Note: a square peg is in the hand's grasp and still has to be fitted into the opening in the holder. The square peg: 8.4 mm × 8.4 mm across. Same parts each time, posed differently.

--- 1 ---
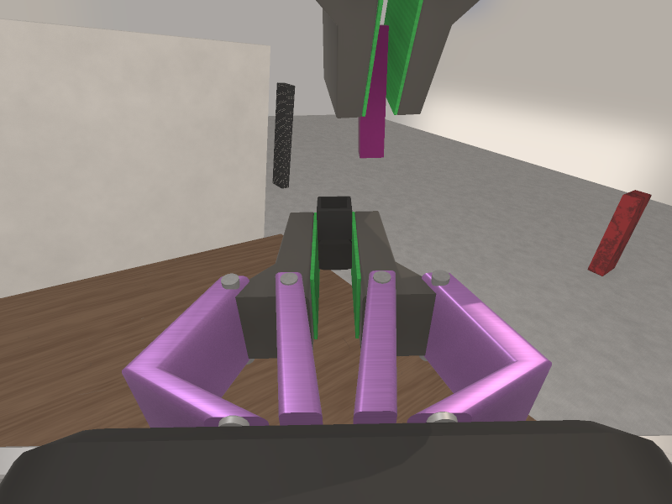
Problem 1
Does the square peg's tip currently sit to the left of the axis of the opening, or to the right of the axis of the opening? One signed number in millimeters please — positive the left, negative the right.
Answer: -12.4
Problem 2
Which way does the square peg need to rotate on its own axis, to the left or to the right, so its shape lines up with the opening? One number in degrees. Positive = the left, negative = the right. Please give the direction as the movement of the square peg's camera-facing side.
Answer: 0.6
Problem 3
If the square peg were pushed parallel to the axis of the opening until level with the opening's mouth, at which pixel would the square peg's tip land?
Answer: (369, 181)
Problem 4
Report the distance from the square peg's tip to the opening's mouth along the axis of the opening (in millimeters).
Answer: 10.2

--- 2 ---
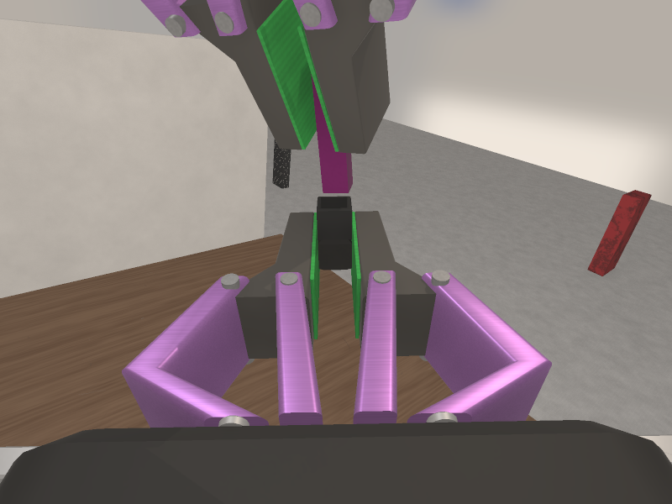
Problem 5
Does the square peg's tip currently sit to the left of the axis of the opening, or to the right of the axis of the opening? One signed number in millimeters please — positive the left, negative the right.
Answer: -1.4
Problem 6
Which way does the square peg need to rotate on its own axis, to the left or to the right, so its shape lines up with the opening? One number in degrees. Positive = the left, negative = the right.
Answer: -12.2
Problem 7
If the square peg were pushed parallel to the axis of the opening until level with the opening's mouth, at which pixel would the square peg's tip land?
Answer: (338, 201)
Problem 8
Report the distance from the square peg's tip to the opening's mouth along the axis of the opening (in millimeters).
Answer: 4.6

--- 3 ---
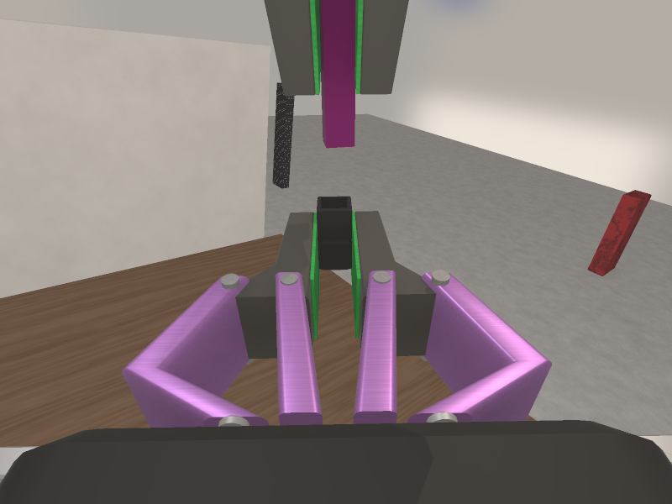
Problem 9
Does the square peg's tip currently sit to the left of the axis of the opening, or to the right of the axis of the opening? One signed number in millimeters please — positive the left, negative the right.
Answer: -1.6
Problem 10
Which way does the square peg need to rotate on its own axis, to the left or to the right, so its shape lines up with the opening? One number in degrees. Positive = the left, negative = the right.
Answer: 7.6
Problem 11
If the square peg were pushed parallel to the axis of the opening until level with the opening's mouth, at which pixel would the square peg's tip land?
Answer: (339, 206)
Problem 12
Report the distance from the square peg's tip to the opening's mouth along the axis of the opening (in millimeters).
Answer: 20.5

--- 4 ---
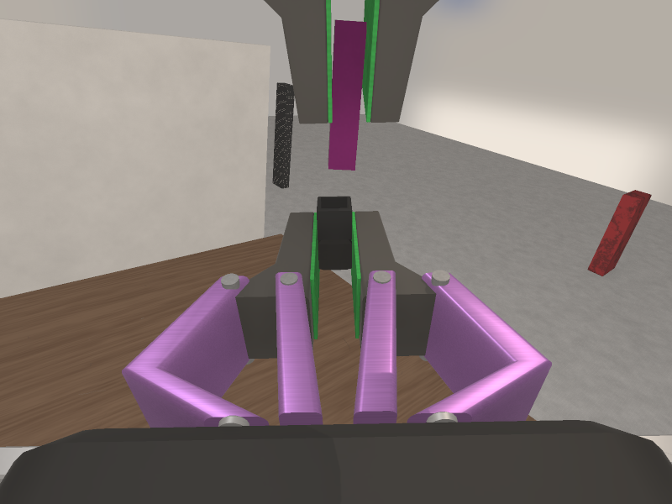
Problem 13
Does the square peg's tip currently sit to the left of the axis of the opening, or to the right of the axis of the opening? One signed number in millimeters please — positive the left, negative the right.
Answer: -2.4
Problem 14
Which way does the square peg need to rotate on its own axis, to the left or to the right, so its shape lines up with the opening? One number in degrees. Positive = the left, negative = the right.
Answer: 0.9
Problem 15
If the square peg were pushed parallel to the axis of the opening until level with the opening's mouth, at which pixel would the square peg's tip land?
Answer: (341, 199)
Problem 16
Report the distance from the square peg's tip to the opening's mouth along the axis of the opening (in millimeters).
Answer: 11.8
